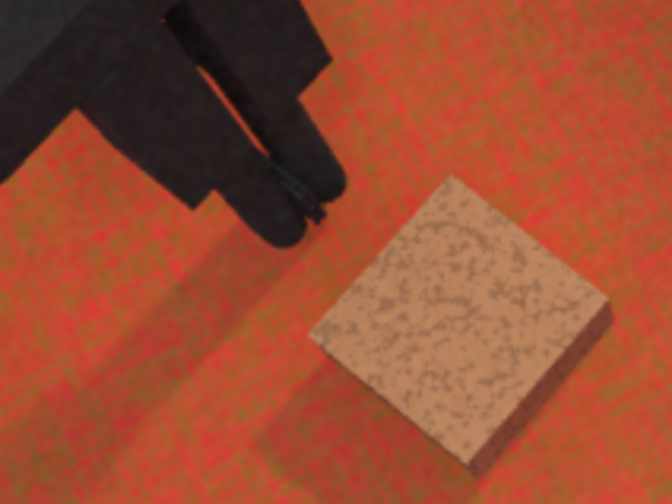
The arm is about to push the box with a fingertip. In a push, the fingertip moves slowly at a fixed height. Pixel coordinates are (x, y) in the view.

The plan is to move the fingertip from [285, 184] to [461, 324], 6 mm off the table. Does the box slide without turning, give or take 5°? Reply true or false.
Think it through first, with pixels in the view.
In the view, it goes mostly right.
The center of mass is at [465, 328]. Projected to the push's height, it's at [467, 332].
The push's line passes through the center of mass.
Pushing right, through the center of mass, slides it with almost no turn.
Answer: true
